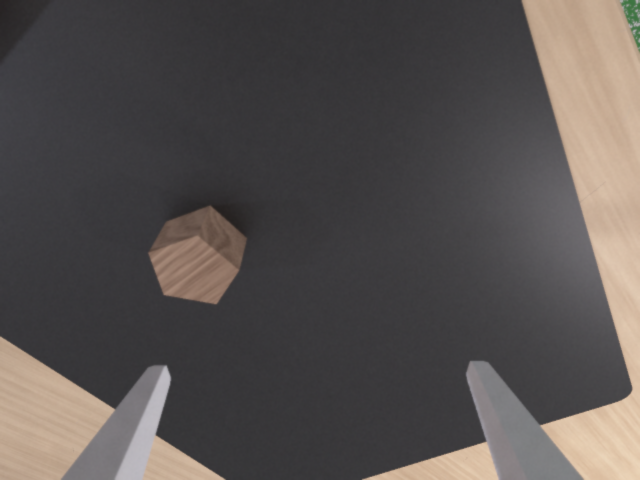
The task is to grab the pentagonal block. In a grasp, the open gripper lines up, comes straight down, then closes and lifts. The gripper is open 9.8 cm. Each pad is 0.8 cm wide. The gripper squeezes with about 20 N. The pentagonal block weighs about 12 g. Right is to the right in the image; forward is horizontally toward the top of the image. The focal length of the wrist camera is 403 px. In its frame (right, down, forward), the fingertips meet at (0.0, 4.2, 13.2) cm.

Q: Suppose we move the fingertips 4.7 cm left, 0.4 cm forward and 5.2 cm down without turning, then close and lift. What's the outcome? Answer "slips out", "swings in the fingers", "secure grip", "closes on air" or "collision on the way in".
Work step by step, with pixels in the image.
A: Open fingertips: (91, 264) and (322, 261)
Their height above the table: 1.5 cm
Way in: clear.
The fingers overlap it by 0.8 cm from their tips.
Width at the pads: 3.3 cm
Once gripped, the pads press on it head-on.
Weight: about 12 g
Center of mass: (199, 255), 0.2 cm horizontally from the middle of where it's gripped
The pads can hold that.
Answer: secure grip
